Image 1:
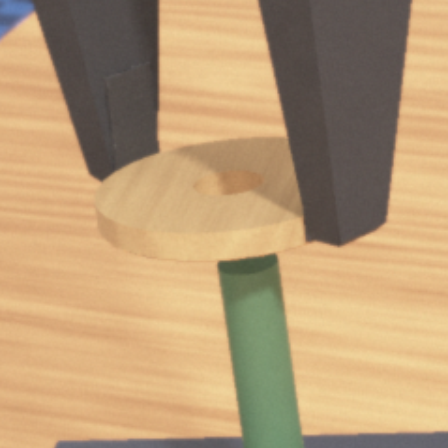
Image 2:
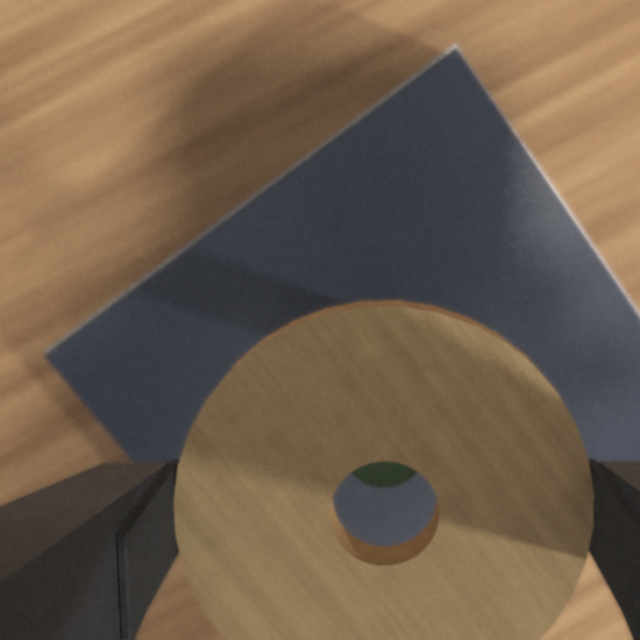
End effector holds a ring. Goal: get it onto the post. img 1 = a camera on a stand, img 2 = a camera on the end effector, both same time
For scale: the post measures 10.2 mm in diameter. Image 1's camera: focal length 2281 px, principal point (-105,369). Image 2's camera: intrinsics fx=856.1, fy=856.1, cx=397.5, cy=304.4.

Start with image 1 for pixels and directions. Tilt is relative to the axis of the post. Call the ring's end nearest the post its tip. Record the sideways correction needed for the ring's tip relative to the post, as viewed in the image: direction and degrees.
Right, 2°

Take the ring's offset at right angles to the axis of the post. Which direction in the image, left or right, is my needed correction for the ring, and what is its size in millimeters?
Right, 1.4 mm

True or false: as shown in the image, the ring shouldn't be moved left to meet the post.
True

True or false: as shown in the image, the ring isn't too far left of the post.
False

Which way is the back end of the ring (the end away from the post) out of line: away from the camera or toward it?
Away from the camera

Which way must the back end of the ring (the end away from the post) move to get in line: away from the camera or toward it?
Toward it

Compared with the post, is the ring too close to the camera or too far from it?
Too close
